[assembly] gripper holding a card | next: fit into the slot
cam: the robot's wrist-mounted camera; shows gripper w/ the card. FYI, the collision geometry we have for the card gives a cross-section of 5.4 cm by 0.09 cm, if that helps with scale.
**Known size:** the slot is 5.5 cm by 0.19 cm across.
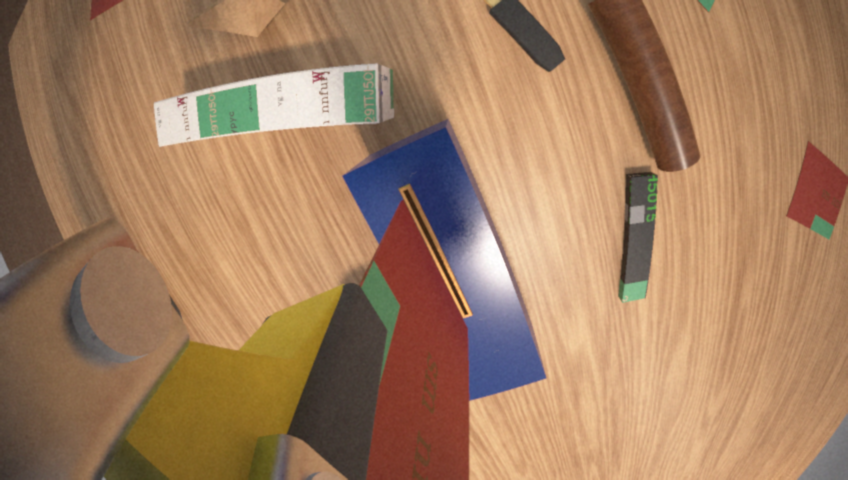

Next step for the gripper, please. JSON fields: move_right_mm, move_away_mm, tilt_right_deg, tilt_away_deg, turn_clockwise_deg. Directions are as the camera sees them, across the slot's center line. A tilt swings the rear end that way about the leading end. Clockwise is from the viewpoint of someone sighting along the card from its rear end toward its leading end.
{"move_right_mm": -0.1, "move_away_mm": -0.4, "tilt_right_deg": 0, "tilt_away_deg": 0, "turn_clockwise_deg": 0}
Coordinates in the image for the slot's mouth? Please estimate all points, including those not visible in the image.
(438, 257)
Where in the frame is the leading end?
(437, 270)
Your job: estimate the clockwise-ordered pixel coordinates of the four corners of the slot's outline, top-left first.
(403, 192), (408, 190), (468, 313), (464, 314)
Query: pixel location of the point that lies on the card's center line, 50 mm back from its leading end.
(424, 379)
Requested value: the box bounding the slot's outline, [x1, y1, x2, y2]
[403, 190, 468, 314]
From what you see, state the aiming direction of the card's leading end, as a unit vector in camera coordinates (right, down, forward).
[0.09, -0.40, 0.91]
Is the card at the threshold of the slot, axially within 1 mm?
No
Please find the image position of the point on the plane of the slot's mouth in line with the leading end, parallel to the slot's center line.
(438, 258)
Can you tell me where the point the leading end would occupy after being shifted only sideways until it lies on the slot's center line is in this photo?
(437, 269)
